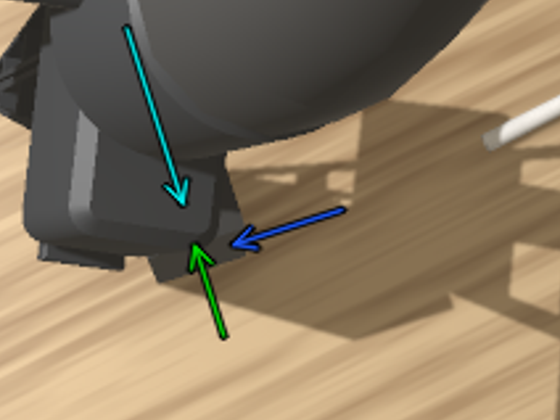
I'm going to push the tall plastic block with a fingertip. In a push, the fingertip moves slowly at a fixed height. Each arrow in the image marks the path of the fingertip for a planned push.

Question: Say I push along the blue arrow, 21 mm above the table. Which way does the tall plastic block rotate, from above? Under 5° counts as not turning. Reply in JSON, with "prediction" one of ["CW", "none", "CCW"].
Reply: {"prediction": "CW"}

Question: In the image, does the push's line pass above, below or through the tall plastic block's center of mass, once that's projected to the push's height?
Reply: Below it

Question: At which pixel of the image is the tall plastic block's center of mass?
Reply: [186, 217]

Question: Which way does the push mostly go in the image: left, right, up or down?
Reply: left

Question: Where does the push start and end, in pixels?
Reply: From [342, 209] to [234, 244]
